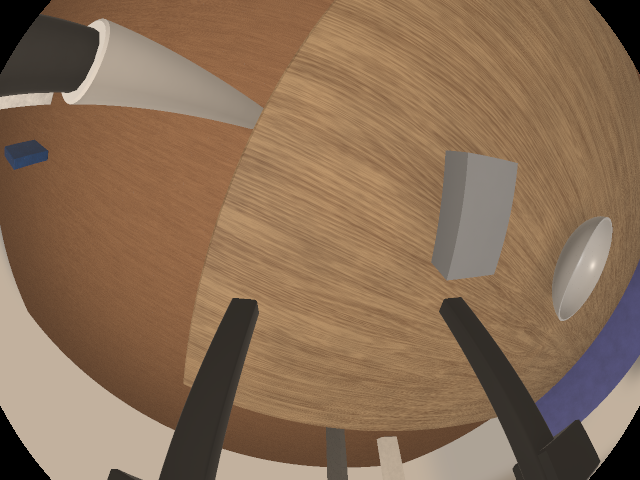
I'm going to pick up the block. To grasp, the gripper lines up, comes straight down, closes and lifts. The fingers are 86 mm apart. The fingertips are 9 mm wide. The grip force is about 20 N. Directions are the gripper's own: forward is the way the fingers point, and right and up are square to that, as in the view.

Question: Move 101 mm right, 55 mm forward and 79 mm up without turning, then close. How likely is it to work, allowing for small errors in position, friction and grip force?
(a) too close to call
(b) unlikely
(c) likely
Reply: b
